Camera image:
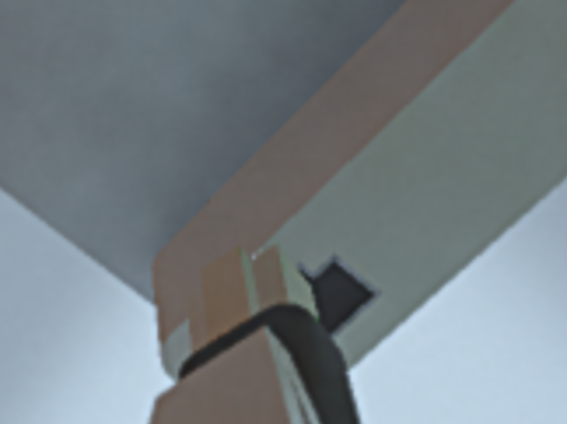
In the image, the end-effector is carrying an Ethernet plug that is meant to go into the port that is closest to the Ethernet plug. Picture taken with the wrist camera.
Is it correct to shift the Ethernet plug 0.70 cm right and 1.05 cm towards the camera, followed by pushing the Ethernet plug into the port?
No. That move goes the wrong way. Turn the Ethernet plug 12° counterclockwise, as seen from its rear end. Move the Ethernet plug 0.70 cm right and 1.05 cm away from the camera. Then guide it straight in.
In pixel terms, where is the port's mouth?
(317, 311)
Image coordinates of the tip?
(247, 292)
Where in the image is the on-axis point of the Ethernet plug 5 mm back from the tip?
(251, 316)
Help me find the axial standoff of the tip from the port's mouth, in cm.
0.99
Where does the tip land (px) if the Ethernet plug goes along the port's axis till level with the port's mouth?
(238, 249)
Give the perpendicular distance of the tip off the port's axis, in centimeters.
1.26
